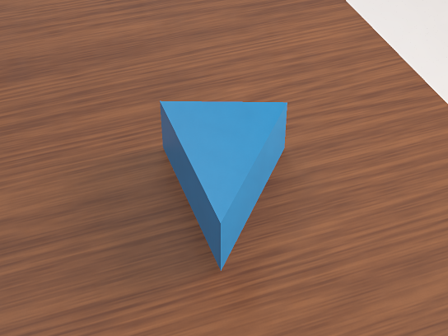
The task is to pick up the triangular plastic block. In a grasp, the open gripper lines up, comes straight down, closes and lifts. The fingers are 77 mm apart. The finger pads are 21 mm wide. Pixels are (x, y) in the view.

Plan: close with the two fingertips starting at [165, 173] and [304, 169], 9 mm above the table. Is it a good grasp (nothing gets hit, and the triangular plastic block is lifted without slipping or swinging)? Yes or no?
Yes
